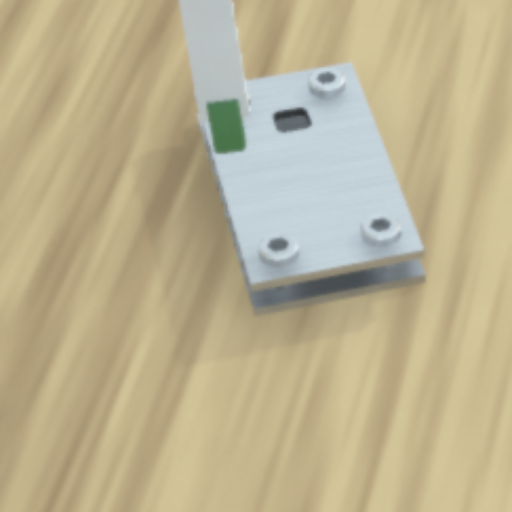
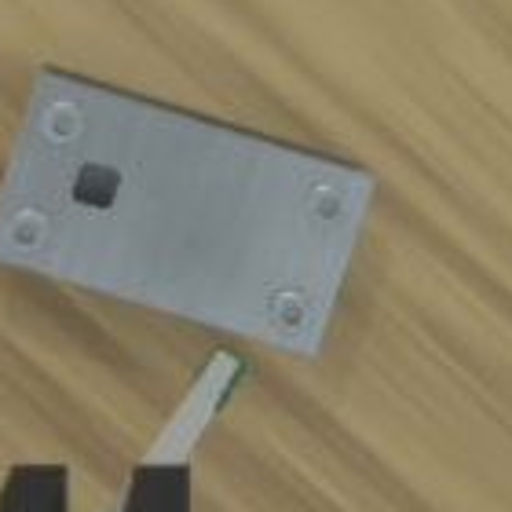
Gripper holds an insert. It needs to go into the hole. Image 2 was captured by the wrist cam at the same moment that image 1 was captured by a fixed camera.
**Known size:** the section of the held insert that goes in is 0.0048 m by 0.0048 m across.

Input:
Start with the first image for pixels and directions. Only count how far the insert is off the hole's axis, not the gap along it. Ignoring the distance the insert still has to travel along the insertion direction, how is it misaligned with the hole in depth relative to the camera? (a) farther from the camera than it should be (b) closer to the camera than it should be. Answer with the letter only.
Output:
b
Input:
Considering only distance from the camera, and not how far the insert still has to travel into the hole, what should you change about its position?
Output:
Move it farther from the camera
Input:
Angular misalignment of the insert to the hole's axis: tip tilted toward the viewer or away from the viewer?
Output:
toward
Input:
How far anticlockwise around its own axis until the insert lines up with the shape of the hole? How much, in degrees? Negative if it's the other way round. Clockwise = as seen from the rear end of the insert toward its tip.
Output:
+9
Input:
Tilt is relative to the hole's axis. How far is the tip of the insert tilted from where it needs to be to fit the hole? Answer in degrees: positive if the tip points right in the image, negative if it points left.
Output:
+2°
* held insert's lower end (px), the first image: (230, 146)
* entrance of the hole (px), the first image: (292, 119)
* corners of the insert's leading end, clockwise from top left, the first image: (214, 142), (246, 138), (246, 151), (214, 155)
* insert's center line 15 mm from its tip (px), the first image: (214, 55)
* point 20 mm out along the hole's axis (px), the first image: (282, 21)
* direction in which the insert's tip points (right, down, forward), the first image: [0.07, 0.88, 0.47]
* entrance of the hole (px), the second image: (96, 185)
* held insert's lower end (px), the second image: (225, 366)
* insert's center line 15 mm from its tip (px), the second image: (198, 408)
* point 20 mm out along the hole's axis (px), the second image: (86, 232)
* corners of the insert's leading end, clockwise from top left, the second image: (218, 341), (250, 360), (233, 391), (201, 372)
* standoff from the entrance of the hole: 15.6 mm
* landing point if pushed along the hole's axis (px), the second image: (223, 320)
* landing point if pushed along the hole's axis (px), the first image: (240, 223)
